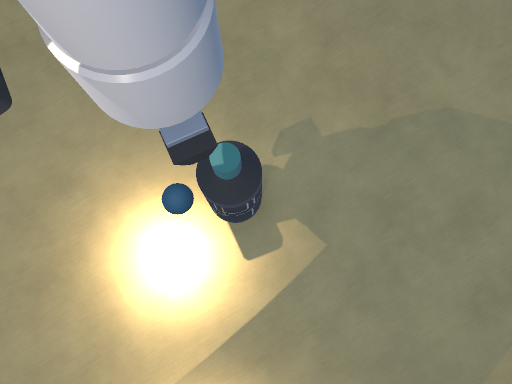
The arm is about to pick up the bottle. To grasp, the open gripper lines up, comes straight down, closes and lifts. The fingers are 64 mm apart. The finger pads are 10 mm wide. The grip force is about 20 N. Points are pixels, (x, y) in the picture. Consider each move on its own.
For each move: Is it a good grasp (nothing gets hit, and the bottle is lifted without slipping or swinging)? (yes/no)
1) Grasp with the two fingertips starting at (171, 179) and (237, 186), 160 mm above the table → no
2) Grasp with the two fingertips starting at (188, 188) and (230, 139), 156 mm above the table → no
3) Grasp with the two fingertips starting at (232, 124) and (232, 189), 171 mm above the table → yes
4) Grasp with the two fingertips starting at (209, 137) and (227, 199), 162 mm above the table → yes
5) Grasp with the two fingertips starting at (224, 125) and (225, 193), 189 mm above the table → yes
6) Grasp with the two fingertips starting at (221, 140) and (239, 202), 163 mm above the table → yes
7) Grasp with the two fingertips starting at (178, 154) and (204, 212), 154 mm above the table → no
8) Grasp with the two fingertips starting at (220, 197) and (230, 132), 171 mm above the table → yes
